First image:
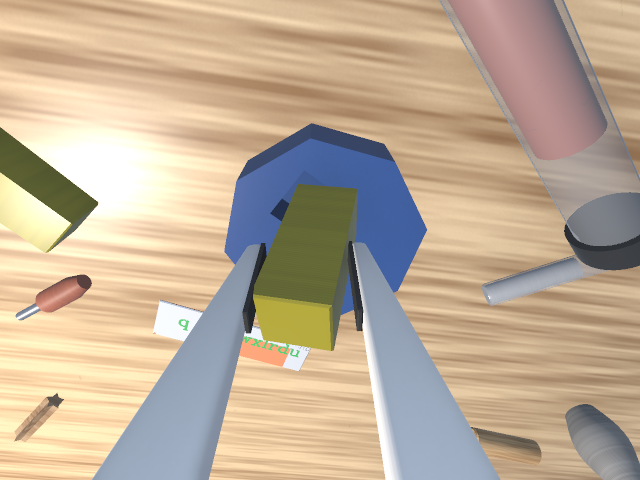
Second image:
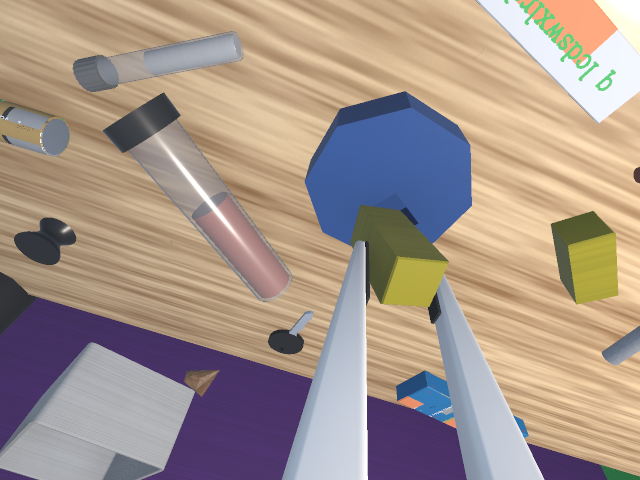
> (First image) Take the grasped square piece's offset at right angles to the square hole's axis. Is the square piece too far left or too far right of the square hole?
right
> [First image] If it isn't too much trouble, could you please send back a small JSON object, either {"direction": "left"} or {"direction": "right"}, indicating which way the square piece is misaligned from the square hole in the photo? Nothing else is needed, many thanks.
{"direction": "right"}
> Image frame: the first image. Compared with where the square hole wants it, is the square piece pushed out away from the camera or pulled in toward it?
Pulled in
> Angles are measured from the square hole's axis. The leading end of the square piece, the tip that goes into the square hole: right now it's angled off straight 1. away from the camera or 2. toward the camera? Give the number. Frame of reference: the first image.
2
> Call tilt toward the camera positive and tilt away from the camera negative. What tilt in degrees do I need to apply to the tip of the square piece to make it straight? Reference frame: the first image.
-14°
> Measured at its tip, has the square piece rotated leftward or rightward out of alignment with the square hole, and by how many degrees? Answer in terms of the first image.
Rightward, 12°
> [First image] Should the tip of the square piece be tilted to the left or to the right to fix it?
The tip should be tilted to the left.
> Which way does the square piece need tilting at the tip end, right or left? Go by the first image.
Left
